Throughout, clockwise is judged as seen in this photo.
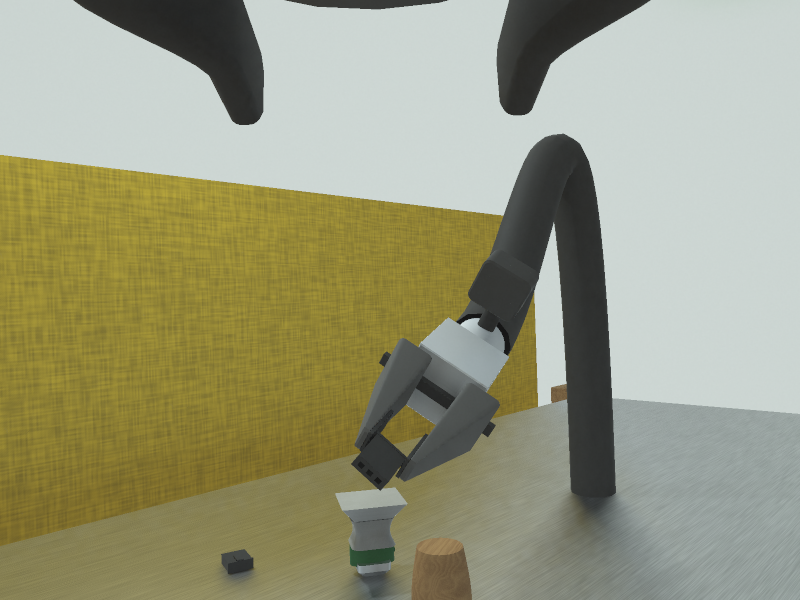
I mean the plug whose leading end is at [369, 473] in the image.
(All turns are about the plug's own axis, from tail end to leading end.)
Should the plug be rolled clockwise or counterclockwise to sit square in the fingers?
Counterclockwise
